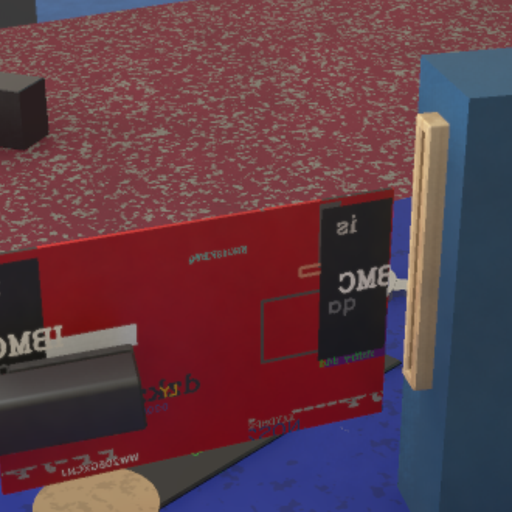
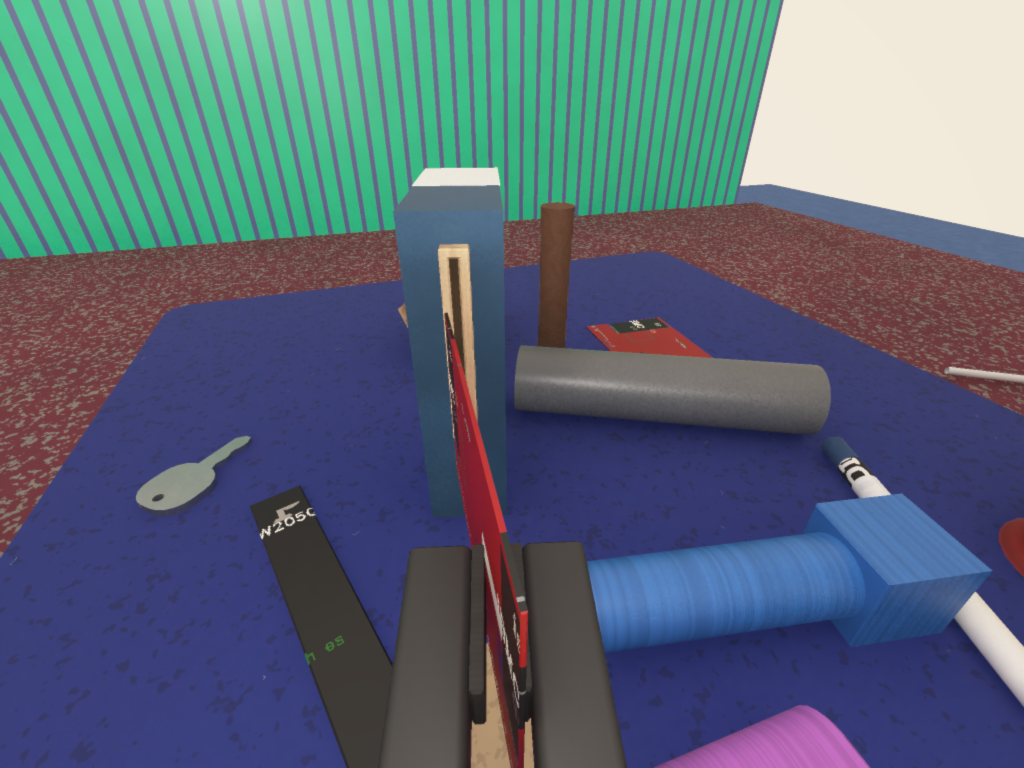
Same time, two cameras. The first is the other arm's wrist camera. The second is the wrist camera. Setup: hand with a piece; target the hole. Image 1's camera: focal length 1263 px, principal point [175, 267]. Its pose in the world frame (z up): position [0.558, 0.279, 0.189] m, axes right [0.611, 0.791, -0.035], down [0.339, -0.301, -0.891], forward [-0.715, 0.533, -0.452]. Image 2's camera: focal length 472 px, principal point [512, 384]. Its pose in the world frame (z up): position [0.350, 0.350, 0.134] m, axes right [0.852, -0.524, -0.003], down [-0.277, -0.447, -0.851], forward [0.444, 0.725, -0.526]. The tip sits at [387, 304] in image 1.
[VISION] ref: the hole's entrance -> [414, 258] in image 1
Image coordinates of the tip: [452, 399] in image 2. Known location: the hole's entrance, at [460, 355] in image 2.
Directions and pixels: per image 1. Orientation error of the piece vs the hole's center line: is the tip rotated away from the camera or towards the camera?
Away
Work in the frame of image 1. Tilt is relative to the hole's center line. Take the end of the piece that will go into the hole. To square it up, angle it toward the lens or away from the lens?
Toward the lens
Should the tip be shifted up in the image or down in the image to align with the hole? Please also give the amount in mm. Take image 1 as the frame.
9 mm up
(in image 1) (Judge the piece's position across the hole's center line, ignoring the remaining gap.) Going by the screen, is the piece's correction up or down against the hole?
The correction is up on the screen.
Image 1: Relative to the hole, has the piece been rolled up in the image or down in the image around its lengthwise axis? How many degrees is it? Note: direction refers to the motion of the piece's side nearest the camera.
0°
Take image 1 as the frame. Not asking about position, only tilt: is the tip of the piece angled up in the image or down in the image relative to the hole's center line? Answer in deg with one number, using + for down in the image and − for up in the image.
-4
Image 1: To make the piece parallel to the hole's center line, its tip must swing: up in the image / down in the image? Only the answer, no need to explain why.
Down
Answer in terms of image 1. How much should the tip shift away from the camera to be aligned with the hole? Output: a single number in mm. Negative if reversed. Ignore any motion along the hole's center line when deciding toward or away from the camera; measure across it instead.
-8
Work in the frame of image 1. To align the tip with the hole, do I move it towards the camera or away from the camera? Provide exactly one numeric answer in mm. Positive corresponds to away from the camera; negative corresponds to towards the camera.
-8
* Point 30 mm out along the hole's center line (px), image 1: [273, 272]
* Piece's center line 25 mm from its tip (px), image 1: [279, 325]
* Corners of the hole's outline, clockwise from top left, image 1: [419, 129], [424, 134], [410, 376], [406, 369]
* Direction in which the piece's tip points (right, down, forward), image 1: [0.95, -0.17, 0.27]
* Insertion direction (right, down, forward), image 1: [0.99, -0.10, 0.12]
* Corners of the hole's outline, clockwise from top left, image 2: [448, 259], [459, 258], [469, 433], [461, 433]
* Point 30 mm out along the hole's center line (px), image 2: [454, 417]
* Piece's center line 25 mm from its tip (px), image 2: [464, 453]
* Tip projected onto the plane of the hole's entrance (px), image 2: [453, 390]
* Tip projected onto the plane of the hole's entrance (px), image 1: [407, 302]
